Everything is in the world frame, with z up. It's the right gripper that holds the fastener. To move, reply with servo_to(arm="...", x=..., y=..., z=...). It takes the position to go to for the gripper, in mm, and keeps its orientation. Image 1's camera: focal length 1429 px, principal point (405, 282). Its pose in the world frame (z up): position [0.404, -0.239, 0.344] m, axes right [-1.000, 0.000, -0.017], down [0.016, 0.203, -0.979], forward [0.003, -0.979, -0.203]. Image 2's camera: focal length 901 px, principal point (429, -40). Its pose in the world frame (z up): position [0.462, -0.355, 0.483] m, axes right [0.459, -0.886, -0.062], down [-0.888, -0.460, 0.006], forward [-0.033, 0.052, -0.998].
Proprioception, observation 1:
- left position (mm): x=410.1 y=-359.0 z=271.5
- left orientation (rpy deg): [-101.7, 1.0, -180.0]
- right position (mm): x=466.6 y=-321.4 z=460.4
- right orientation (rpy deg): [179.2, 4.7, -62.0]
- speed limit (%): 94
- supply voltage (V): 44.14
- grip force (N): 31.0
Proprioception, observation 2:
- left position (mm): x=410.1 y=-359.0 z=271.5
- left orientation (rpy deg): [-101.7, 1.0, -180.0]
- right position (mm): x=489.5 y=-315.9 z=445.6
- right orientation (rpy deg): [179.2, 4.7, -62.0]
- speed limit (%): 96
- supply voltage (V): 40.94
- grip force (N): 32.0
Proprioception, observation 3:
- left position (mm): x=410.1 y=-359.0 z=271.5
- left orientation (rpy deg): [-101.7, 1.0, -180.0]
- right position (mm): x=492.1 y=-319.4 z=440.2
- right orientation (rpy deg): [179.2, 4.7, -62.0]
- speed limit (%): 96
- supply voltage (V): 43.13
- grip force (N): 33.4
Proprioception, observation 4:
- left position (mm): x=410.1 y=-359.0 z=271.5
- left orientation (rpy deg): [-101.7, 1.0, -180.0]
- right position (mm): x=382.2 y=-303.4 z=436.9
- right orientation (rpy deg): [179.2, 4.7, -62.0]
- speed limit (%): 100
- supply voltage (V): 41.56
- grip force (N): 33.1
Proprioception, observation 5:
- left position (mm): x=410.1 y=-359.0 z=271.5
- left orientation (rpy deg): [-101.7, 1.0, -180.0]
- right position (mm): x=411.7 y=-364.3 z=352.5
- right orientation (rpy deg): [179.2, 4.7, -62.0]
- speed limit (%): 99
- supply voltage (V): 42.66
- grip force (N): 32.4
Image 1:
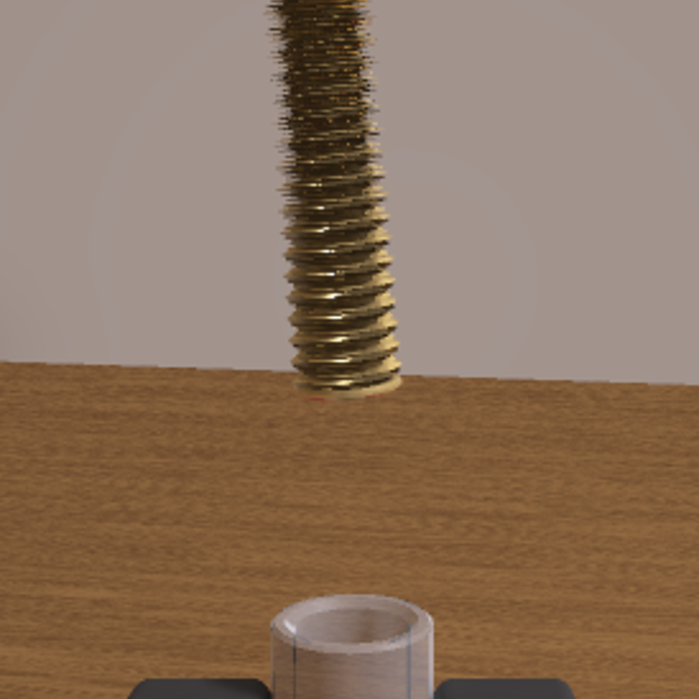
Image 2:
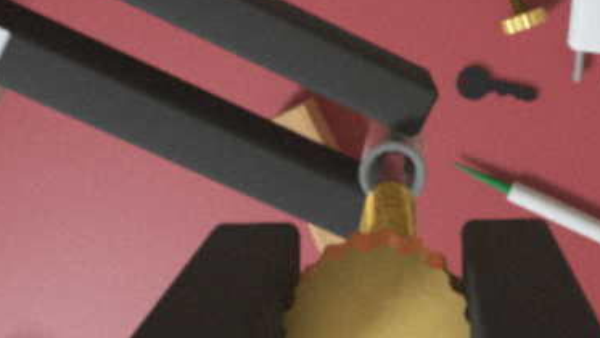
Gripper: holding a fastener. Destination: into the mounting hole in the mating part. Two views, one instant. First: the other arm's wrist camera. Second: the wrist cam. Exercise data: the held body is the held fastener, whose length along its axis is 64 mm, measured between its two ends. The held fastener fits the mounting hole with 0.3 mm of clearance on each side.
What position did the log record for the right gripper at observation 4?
x=382.2 y=-303.4 z=436.9
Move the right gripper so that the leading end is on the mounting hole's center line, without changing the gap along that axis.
servo_to(arm="right", x=411.4, y=-364.3, z=352.5)
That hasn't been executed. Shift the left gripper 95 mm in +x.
servo_to(arm="left", x=505.1, y=-359.0, z=271.5)
